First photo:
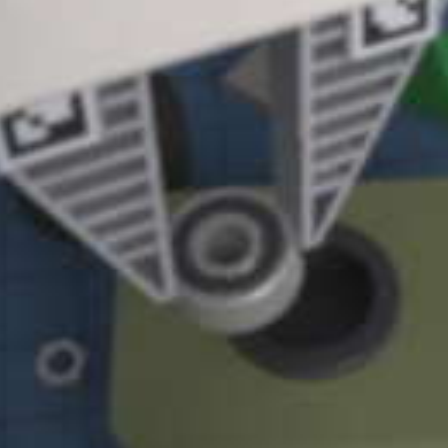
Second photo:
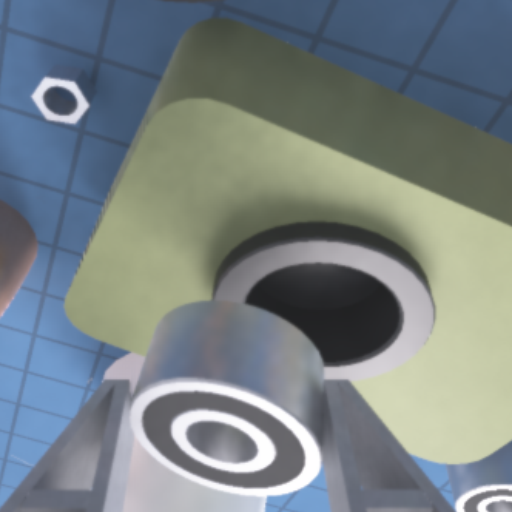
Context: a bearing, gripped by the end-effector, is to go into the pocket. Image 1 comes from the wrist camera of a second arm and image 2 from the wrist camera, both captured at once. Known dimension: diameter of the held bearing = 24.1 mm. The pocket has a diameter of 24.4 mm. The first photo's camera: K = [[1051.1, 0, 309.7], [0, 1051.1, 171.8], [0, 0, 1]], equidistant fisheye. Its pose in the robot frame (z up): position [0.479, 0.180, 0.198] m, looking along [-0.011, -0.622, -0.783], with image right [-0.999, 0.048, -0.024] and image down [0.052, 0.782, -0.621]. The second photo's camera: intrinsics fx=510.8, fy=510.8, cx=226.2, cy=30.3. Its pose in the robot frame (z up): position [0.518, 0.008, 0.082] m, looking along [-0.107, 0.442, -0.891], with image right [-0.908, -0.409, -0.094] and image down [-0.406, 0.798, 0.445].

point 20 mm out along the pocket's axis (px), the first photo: (306, 230)
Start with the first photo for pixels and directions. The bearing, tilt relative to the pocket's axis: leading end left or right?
right
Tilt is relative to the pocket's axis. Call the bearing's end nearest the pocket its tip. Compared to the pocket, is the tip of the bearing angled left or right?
Right.
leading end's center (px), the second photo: (236, 359)
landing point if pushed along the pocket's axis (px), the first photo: (240, 301)
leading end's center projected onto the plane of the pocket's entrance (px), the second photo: (241, 294)
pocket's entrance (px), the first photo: (309, 291)
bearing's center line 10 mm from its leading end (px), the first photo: (225, 244)
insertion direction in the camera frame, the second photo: [0.09, -0.44, 0.89]
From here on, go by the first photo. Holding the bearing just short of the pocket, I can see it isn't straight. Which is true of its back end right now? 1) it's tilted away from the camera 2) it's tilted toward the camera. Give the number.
2
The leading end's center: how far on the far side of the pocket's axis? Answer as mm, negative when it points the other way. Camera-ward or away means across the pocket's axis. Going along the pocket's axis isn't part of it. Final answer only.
-0.8
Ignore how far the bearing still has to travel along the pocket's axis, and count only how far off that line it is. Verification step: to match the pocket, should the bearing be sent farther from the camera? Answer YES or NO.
YES
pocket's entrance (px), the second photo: (320, 318)
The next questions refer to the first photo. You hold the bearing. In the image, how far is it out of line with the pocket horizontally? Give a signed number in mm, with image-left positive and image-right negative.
+13.2 mm
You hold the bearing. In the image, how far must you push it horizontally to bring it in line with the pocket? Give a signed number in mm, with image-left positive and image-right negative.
-13.2 mm
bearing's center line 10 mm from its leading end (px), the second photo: (221, 441)
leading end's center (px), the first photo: (235, 273)
